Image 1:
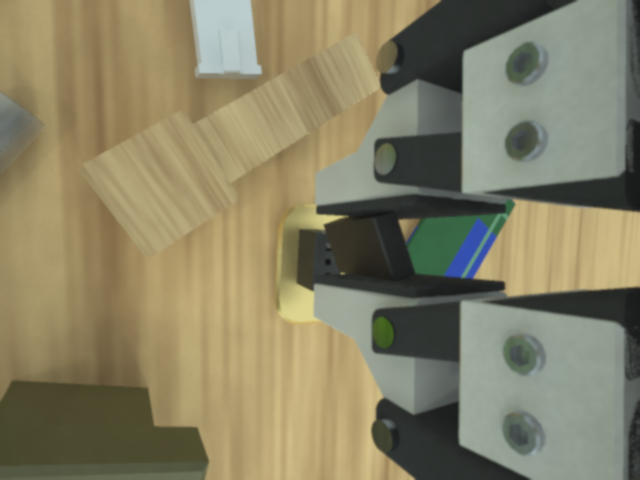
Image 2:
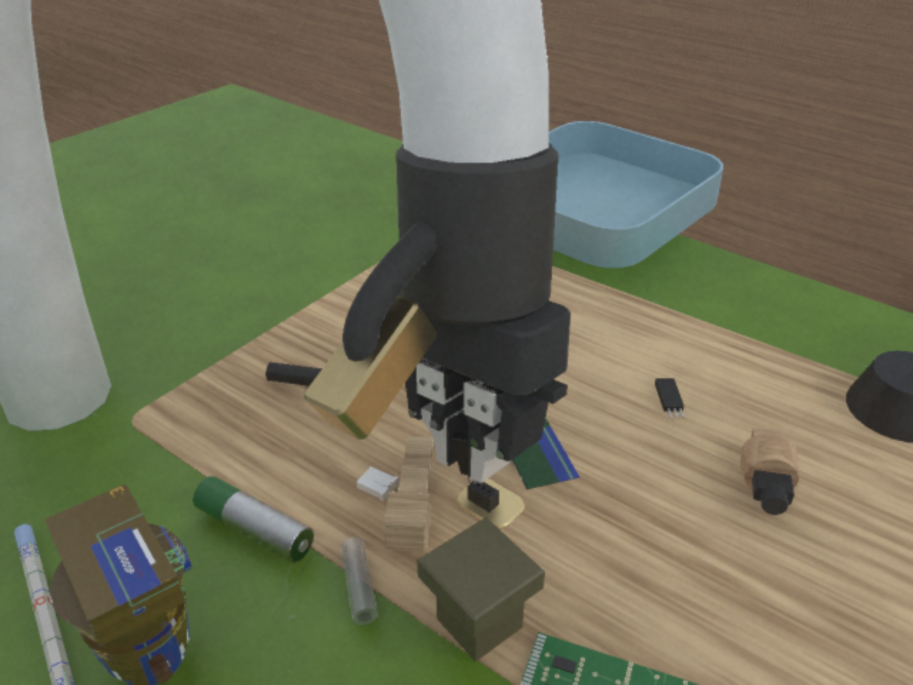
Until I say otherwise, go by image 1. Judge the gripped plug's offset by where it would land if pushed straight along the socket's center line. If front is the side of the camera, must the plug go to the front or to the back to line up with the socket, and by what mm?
To the back, 2.1 mm.

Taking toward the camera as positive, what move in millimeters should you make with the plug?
-2.1 mm

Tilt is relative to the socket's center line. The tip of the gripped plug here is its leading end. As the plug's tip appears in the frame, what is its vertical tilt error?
Tip tilted down

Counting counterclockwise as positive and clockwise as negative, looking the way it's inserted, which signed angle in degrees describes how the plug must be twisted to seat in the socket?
-21°

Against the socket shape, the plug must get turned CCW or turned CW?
CW

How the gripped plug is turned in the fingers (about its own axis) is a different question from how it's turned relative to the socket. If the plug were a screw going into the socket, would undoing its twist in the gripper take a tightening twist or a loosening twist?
It would take a tightening twist of 21 degrees.

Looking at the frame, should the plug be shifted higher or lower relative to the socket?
Lower

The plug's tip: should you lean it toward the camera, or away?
toward

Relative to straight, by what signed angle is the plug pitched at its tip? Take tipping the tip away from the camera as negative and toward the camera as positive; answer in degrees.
-9°

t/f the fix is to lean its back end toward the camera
false
